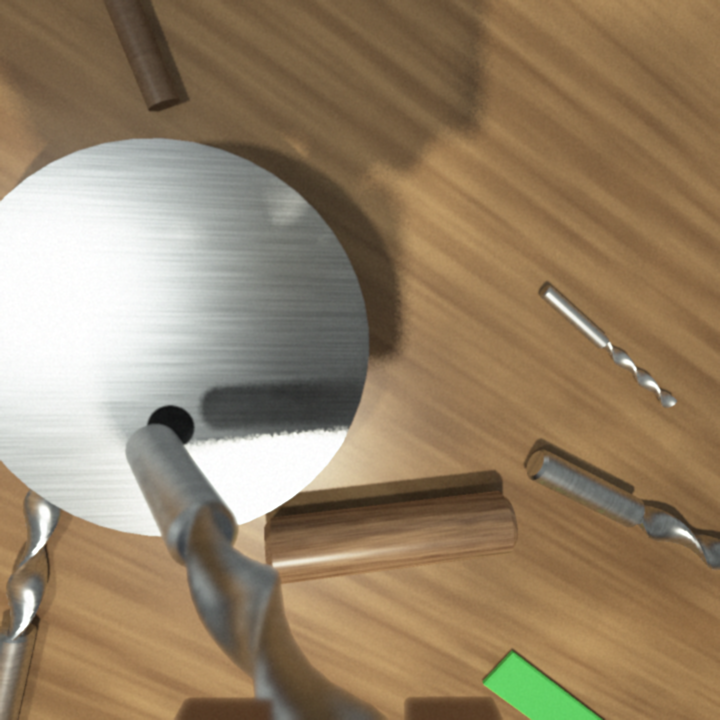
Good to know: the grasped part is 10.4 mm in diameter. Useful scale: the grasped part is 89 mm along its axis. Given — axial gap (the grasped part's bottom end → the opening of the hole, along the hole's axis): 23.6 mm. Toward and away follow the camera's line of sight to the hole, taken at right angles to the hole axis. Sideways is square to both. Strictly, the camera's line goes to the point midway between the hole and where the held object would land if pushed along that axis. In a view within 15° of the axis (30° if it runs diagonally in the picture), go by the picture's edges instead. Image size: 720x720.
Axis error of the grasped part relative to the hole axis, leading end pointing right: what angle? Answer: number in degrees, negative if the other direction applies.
-19

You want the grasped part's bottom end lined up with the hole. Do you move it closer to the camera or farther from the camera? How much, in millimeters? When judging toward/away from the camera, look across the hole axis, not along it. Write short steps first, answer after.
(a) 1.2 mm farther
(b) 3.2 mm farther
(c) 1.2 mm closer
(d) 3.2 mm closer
Leading end at (151, 447), hole at (171, 427)
Gap along the axis ≈ 23.6 mm
Pushed straight in, it lands at (172, 413)
Its miss has a component of 12.9 px closer to the camera
Scale that way ≈ 4.04 px/mm
Offset = 12.9 / 4.04 = 3.2 mm
Answer: b
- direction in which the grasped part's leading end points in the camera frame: [-0.49, -0.20, 0.85]
